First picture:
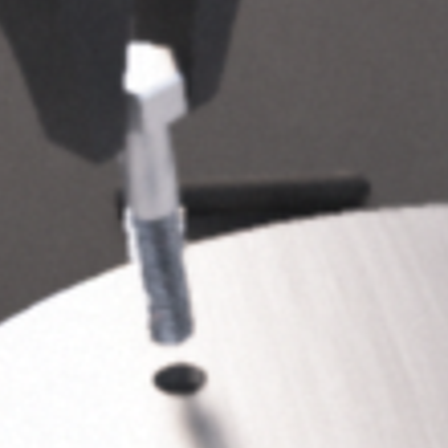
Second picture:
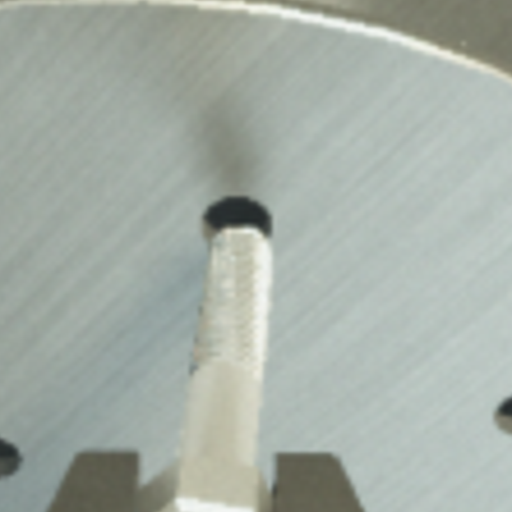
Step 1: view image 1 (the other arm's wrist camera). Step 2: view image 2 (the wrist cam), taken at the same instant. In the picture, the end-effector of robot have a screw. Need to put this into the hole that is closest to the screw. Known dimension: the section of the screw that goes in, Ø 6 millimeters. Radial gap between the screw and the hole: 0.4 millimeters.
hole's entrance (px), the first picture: (179, 379)
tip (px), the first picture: (170, 333)
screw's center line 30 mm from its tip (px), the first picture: (139, 114)
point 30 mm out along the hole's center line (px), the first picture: (167, 155)
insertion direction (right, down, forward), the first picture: [0.04, 0.87, 0.49]
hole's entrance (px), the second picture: (236, 225)
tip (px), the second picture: (240, 252)
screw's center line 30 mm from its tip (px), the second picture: (211, 495)
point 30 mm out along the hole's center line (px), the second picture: (239, 456)
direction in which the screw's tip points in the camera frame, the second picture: [0.07, -0.53, 0.85]
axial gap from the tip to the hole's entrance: 5.7 mm
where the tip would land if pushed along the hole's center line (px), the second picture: (240, 214)
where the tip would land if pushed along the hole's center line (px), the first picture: (173, 373)

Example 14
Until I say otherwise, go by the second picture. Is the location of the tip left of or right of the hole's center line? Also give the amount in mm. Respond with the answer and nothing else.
right, 0.3 mm
